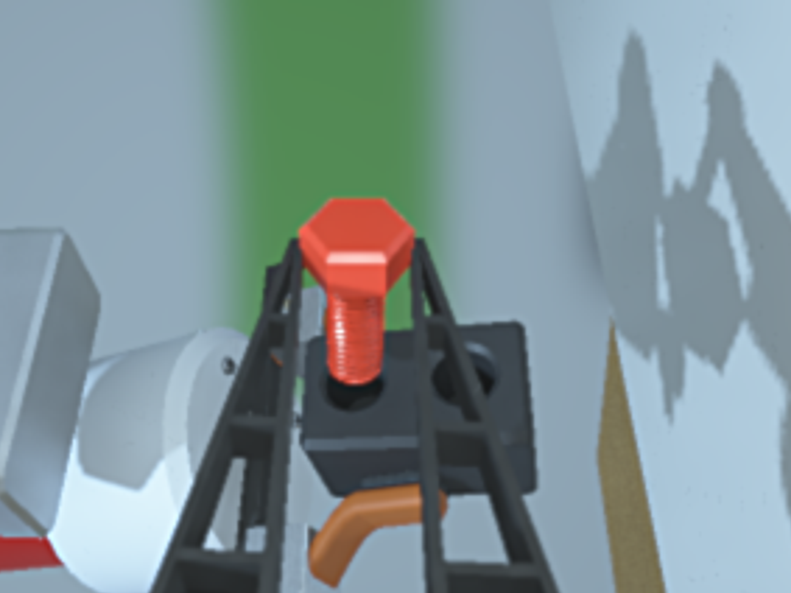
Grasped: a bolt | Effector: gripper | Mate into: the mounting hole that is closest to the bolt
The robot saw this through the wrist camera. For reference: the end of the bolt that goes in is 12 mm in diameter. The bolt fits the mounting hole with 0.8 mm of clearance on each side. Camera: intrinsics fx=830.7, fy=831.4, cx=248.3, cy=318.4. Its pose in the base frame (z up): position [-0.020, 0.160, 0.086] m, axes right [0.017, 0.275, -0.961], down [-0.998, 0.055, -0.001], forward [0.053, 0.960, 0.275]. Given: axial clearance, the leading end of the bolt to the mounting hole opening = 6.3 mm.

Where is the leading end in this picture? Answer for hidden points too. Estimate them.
[355, 364]
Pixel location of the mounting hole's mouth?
[353, 380]
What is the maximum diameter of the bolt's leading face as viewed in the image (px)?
52 px
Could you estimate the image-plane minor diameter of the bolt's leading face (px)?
39 px
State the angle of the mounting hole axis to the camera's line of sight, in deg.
31°
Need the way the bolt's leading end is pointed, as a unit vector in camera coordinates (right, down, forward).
[0.08, 0.70, 0.71]
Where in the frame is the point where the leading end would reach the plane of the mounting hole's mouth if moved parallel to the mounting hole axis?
[360, 378]
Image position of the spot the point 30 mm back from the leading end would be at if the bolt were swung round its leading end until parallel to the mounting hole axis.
[323, 287]
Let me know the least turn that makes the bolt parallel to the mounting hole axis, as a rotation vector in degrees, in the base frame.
[-9, -6, -13]
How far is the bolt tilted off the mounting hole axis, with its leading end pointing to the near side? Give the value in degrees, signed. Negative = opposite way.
7
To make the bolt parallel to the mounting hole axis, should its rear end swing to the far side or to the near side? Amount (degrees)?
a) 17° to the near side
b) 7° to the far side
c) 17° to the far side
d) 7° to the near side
d
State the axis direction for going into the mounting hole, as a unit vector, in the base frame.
[-0.49, 0.87, -0.07]
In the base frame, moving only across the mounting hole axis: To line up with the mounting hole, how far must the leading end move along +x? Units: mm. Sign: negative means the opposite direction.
-1
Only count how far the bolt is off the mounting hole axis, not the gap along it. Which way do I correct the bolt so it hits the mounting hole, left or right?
left
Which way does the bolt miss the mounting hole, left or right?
right
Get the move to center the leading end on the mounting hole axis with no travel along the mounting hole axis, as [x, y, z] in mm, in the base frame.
[-0.6, -0.2, 1.5]
